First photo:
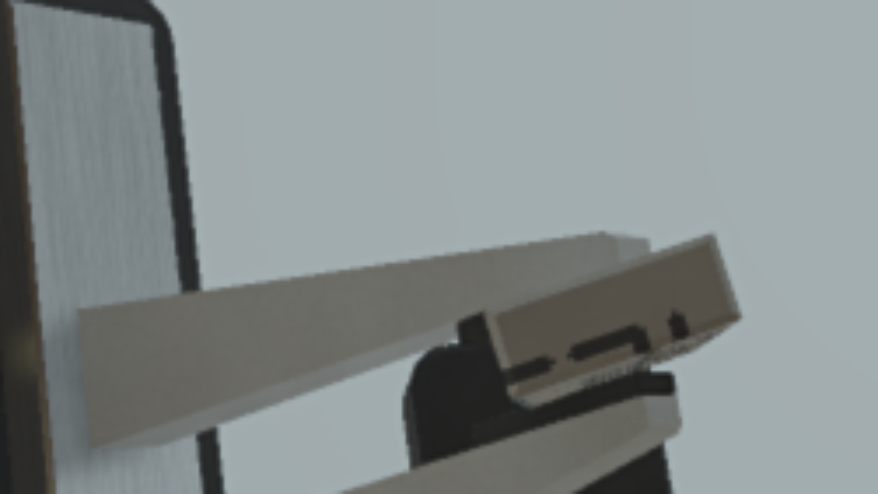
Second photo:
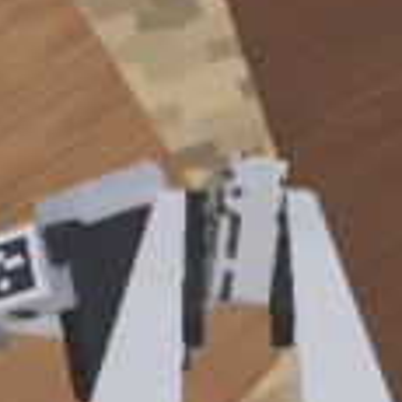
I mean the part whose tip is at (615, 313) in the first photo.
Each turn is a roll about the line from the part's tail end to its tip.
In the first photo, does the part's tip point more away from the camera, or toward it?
toward
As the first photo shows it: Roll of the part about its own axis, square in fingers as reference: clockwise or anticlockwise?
anticlockwise
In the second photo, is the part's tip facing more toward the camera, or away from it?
away
